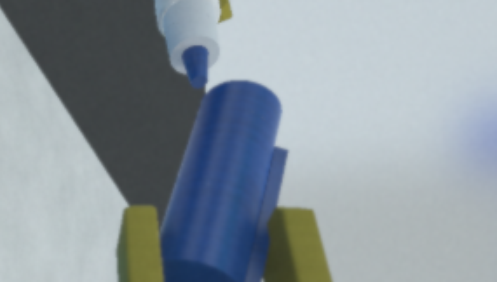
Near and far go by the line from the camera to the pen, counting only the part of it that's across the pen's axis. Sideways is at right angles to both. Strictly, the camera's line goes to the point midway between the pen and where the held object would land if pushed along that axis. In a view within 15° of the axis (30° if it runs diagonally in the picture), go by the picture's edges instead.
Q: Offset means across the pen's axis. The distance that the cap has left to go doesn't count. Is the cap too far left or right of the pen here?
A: right
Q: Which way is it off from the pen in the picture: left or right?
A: Right
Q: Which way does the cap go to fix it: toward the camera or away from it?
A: Away from the camera, 2 mm.
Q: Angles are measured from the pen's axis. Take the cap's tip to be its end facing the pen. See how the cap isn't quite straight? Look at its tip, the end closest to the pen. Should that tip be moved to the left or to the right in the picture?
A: Left
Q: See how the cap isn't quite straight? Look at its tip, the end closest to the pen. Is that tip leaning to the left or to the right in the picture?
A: Right
